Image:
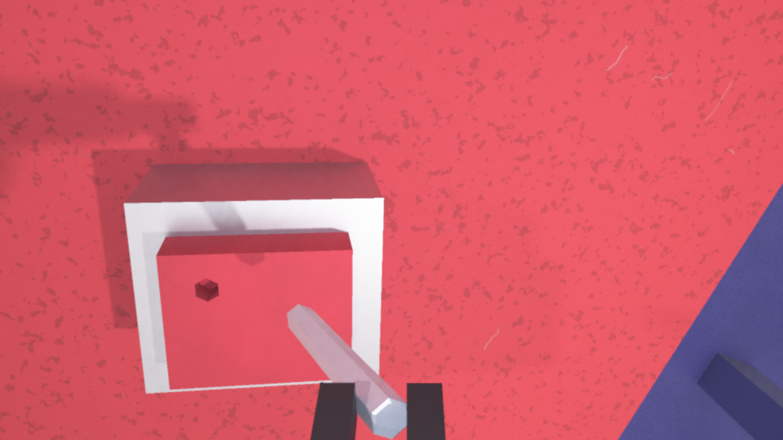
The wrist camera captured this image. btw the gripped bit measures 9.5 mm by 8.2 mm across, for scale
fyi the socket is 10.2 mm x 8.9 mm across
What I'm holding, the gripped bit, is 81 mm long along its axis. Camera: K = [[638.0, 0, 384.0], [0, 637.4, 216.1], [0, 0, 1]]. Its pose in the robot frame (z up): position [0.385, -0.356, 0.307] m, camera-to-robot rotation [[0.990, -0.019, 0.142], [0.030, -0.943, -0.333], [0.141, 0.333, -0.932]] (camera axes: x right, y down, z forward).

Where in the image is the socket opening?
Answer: x=206, y=290
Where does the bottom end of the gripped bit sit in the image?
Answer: x=299, y=317
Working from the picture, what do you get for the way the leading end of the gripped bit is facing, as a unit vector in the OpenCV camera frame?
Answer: [-0.36, -0.12, 0.92]
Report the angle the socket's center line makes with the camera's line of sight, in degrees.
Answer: 27 deg
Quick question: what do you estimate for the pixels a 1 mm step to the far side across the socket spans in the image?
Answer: 2.3
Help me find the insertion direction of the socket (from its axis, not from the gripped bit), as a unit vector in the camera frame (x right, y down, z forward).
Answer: [-0.14, -0.33, 0.93]
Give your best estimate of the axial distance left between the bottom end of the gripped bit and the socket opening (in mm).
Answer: 43.1 mm
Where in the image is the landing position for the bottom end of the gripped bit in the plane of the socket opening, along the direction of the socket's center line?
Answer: x=297, y=264
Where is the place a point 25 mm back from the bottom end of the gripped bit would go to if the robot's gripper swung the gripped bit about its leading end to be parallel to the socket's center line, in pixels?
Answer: x=301, y=358
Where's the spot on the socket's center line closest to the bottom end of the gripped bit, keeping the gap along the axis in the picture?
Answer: x=191, y=348
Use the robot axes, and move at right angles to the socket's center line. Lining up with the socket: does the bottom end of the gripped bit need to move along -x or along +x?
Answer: -x
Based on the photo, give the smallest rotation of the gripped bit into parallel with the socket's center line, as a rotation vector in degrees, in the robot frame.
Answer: [12, -13, 0]
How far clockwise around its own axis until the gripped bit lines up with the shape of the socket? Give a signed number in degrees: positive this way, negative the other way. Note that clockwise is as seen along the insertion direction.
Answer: 3
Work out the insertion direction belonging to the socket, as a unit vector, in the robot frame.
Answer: [0.00, 0.00, -1.00]
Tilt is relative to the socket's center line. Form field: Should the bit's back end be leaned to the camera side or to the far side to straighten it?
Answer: The back end should be leaned 14° to the far side.
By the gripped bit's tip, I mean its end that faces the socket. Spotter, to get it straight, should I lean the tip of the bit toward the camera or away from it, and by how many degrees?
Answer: Toward the camera, 14°
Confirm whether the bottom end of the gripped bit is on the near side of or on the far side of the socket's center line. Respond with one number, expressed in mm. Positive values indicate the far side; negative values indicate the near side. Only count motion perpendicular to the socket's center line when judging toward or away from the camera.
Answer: -14.8
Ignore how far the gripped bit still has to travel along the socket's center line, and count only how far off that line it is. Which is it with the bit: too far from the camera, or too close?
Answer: Too close to the camera, 14.8 mm.
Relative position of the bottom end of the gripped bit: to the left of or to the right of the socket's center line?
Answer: right
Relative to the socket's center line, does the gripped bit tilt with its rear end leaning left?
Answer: no
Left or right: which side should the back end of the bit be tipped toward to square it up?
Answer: Left
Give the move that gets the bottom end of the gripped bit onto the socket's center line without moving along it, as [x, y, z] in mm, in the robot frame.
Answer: [-35.2, -9.7, 0.0]
